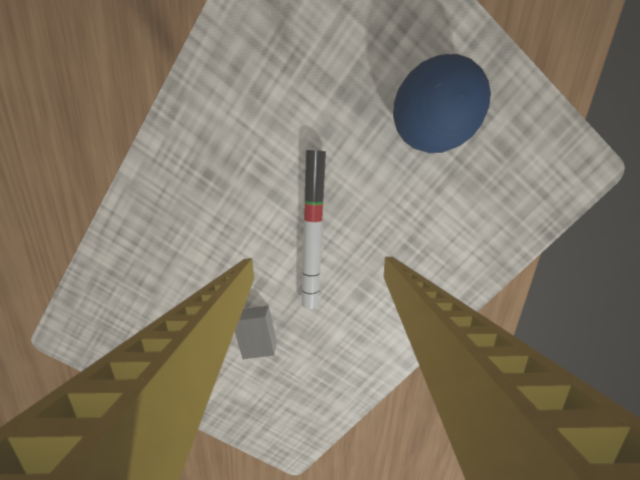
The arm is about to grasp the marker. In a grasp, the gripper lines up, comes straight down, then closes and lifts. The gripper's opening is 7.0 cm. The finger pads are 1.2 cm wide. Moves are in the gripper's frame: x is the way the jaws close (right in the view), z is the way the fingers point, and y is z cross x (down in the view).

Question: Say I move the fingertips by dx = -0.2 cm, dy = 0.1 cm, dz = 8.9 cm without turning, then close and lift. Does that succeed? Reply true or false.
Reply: false
